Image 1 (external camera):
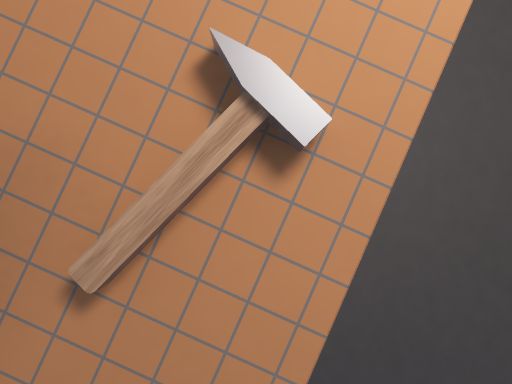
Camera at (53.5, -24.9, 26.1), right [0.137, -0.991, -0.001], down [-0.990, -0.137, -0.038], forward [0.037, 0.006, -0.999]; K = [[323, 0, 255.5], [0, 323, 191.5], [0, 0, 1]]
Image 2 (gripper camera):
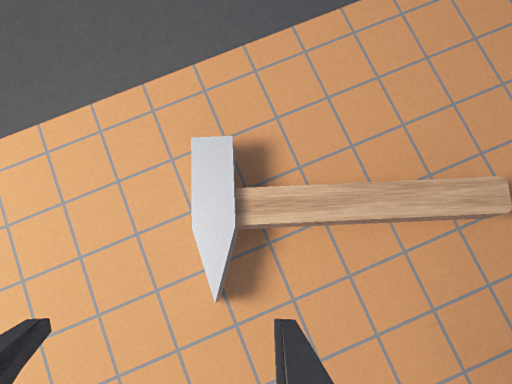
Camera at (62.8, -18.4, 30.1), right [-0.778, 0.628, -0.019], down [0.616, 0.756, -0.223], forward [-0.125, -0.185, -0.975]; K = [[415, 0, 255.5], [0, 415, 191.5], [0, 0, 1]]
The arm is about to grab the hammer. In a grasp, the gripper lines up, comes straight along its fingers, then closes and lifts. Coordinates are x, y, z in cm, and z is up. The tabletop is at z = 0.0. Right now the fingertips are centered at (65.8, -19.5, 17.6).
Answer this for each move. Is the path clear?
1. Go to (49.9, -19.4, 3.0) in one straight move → Yes
